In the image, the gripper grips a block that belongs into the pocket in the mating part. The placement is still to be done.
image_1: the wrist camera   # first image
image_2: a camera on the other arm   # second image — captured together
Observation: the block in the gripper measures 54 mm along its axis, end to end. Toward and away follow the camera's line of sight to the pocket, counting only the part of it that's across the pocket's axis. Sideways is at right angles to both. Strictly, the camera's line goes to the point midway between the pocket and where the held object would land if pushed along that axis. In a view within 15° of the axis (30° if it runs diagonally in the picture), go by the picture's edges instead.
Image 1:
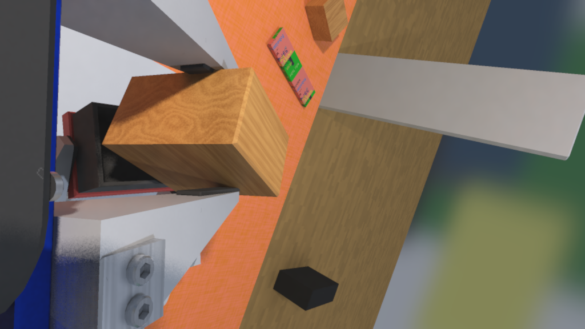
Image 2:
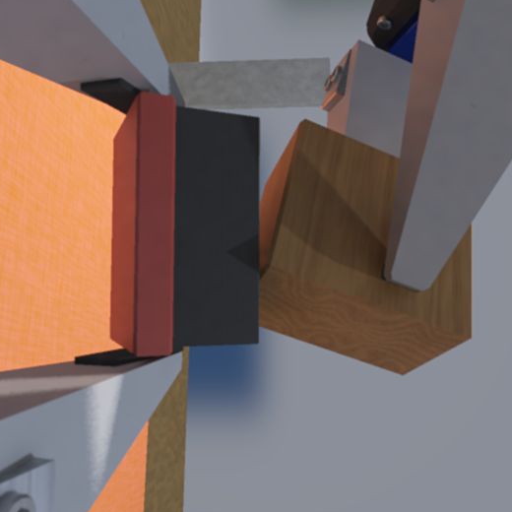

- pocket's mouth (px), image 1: [155, 146]
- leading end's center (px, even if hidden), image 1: [154, 140]
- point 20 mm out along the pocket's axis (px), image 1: [180, 136]
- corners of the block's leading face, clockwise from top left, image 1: [130, 80], [191, 138], [174, 189], [102, 143]
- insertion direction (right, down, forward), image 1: [-0.80, 0.18, 0.58]
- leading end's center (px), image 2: [265, 216]
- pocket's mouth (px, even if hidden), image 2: [234, 236]
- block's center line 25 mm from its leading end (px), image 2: [349, 248]
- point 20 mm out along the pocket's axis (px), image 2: [303, 239]
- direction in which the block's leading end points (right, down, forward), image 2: [-0.92, -0.34, -0.18]
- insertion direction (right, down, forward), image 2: [-0.92, -0.02, -0.39]
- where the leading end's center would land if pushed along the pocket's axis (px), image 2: [233, 214]
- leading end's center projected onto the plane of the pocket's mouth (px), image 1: [144, 144]

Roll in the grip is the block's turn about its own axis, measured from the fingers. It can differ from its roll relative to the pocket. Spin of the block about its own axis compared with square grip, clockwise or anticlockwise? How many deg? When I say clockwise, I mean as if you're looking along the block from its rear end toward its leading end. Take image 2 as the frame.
24° clockwise

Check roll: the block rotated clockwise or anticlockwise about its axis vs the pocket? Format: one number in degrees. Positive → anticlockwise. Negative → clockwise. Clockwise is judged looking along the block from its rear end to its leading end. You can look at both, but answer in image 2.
-24

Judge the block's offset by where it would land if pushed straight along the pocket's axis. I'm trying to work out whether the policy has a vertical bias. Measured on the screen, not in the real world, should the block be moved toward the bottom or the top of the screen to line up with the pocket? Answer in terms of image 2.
Bottom

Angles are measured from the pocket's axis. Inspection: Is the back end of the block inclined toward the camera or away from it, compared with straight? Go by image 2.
The back end is inclined 13° toward the camera.

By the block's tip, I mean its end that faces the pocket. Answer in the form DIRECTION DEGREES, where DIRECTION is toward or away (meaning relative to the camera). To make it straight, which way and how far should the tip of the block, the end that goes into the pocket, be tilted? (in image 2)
toward 13

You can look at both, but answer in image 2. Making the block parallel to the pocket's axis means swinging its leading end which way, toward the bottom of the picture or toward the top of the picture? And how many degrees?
17° down

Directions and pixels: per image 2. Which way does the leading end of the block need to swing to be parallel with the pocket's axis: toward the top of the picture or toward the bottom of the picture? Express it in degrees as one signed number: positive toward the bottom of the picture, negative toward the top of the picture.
17

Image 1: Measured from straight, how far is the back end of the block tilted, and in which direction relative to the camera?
14°, away from the camera

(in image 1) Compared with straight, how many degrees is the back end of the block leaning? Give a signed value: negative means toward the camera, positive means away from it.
+14°

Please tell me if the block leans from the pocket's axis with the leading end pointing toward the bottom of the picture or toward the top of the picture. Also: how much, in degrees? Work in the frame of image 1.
17° up
